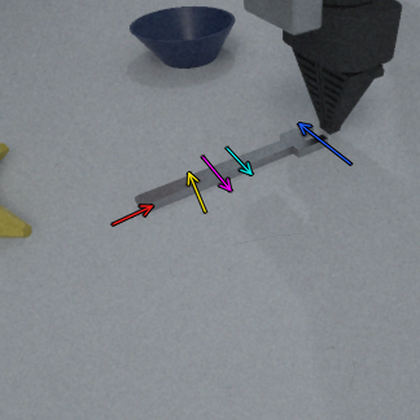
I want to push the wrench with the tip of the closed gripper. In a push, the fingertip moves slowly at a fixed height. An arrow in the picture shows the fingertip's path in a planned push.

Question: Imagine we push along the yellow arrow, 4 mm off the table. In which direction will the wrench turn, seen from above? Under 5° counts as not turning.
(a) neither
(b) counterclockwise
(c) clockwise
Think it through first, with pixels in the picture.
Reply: The push goes from (205, 212) to (189, 173).
In the picture, it goes mostly up.
The center of mass is at (245, 163).
The push's line passes left of the center of mass.
Pushing up, left of the center of mass, turns it clockwise.
Answer: c
